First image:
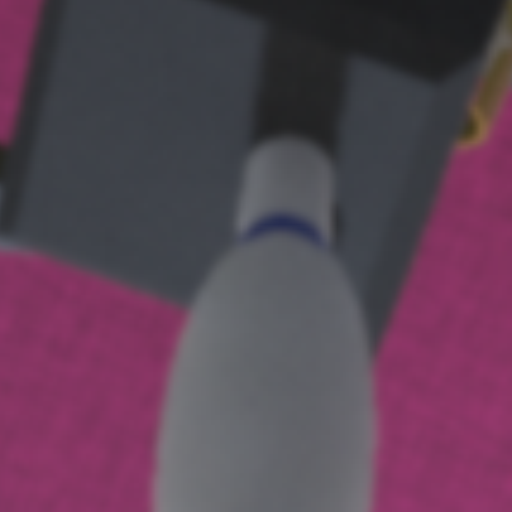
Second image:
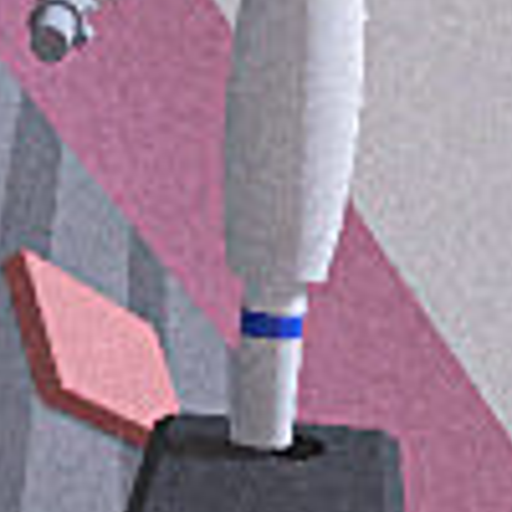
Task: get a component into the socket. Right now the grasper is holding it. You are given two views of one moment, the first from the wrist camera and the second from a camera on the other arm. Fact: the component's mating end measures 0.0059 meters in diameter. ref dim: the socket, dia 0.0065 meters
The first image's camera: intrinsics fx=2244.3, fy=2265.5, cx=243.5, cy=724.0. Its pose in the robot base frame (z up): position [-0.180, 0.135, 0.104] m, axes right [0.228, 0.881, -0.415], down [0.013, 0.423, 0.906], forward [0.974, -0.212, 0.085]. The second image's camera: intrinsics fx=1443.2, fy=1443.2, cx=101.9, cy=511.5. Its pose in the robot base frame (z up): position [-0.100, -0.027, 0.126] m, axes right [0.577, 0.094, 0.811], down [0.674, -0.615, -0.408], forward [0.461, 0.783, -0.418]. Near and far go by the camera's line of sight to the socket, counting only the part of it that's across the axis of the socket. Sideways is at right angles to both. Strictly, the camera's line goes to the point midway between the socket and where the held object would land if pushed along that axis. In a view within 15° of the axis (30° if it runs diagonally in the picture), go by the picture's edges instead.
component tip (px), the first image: (289, 176)
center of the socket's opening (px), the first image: (293, 219)
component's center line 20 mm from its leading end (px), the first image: (276, 334)
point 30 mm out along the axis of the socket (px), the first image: (183, 439)
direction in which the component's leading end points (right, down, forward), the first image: [0.05, -0.66, 0.75]
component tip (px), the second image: (259, 441)
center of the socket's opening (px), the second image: (292, 445)
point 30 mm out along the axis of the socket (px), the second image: (321, 137)
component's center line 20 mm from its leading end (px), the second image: (279, 234)
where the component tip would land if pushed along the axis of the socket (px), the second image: (259, 447)
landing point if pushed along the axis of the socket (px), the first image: (291, 172)
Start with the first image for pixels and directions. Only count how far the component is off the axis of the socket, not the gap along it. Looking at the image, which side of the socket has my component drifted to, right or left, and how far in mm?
Left, 1.6 mm
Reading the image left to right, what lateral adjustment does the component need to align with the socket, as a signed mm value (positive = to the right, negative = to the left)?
+1.6 mm
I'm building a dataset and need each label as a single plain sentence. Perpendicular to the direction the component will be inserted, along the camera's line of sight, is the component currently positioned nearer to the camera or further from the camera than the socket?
It is positioned nearer to the camera.
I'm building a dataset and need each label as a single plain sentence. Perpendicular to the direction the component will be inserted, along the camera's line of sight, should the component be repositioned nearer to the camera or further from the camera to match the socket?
It should be repositioned further from the camera.
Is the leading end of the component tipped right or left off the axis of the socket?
left
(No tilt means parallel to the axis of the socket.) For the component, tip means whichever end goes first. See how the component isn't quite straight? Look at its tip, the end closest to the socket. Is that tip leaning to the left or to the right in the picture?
Left
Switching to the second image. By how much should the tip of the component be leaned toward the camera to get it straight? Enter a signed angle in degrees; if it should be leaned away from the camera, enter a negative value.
-11°
